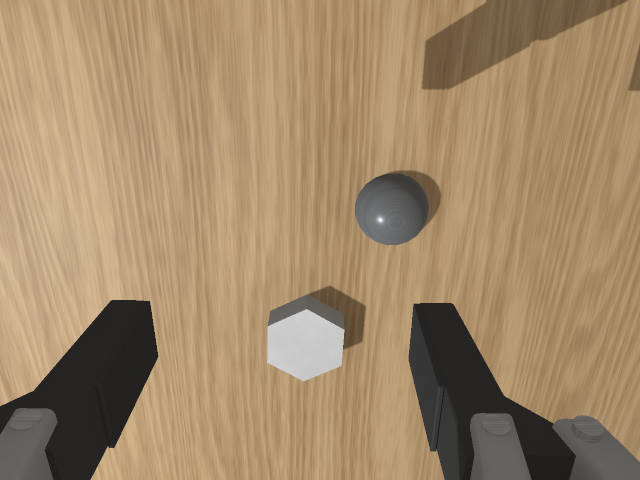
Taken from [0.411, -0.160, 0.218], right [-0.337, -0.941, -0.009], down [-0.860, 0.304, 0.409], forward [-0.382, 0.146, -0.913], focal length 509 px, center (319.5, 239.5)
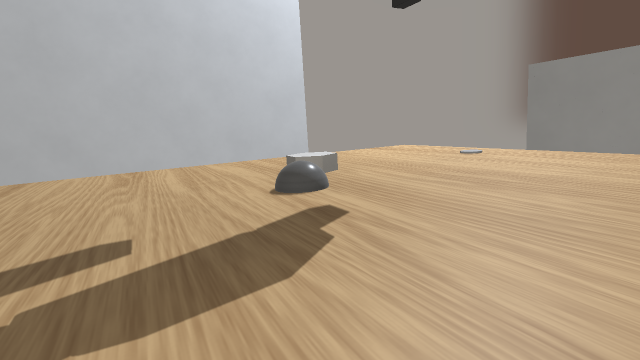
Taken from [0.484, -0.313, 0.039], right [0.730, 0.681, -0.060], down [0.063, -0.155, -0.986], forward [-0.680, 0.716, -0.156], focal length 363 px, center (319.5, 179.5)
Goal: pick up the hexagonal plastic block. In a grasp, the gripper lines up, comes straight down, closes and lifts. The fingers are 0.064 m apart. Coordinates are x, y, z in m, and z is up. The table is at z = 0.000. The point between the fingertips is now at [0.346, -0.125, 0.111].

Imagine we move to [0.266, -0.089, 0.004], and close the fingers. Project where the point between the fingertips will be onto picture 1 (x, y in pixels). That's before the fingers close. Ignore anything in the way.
[290, 355]

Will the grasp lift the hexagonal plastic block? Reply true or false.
true

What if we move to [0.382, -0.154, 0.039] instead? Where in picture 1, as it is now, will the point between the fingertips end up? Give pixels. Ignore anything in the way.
[337, 106]

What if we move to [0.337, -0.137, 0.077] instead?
[335, 281]

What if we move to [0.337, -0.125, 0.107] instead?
[296, 348]
